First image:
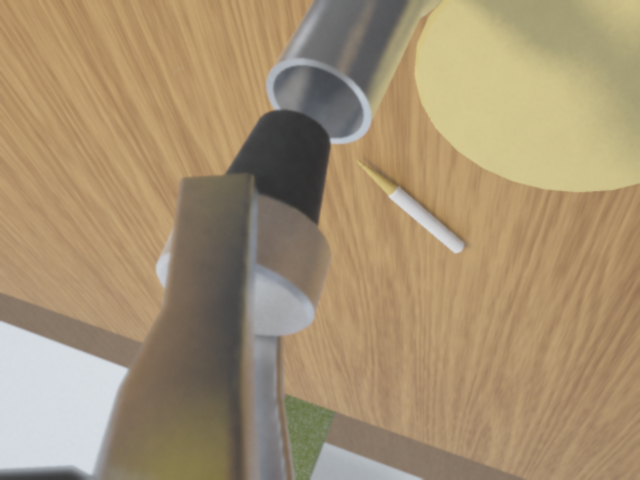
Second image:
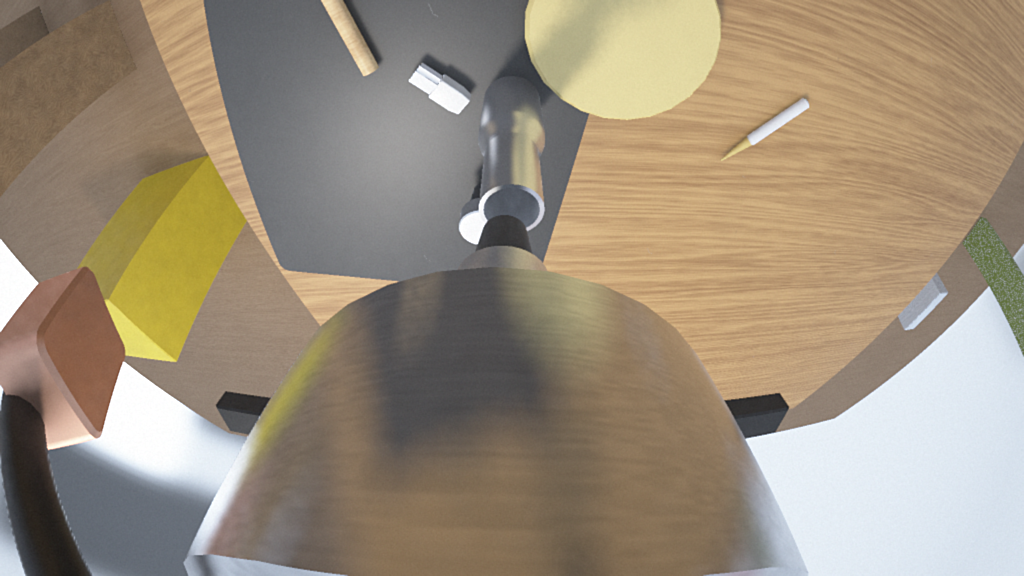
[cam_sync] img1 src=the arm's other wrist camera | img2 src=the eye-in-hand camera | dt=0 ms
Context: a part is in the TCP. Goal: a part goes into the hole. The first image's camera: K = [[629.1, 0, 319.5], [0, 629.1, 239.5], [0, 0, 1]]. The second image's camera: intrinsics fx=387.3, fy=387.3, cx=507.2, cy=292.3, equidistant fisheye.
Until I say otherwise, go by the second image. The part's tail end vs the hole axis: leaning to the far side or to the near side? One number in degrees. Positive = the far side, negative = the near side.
-7
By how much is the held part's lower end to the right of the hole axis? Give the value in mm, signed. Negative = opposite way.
-2.5
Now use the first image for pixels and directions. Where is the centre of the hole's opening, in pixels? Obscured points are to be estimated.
[317, 103]
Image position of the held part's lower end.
[293, 137]
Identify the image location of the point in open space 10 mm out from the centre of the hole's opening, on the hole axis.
[301, 135]
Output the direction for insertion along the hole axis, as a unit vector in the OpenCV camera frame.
[0.37, -0.80, 0.48]
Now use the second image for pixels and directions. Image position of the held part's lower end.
[504, 233]
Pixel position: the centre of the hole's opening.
[511, 210]
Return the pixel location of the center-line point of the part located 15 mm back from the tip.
[503, 259]
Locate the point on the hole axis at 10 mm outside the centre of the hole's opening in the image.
[511, 227]
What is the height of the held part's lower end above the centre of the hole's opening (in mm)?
13.2 mm
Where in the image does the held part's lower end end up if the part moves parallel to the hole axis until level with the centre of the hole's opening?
[505, 210]
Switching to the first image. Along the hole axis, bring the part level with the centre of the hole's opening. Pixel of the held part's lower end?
[316, 95]
